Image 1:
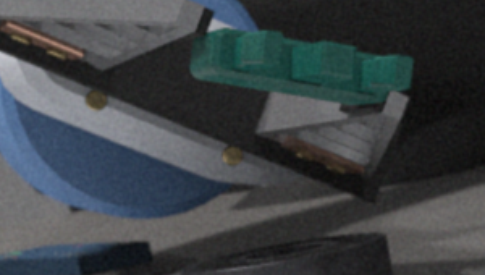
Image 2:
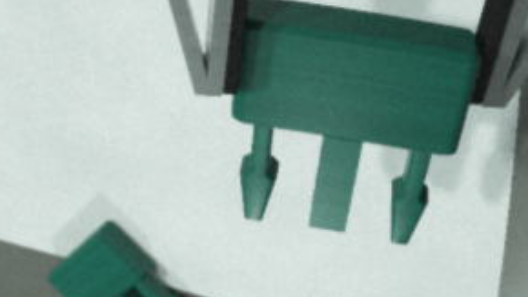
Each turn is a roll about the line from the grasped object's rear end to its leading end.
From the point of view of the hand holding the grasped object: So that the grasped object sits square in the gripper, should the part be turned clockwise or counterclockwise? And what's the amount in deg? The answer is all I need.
Counterclockwise, 13.8°
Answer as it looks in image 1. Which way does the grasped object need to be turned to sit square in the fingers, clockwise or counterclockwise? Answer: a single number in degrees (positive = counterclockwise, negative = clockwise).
-13.8
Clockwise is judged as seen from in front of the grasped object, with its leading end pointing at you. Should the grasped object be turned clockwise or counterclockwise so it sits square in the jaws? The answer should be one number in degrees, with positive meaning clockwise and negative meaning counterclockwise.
13.8
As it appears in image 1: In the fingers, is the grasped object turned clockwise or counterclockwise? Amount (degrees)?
Counterclockwise, 13.8°
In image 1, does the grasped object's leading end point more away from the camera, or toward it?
Toward
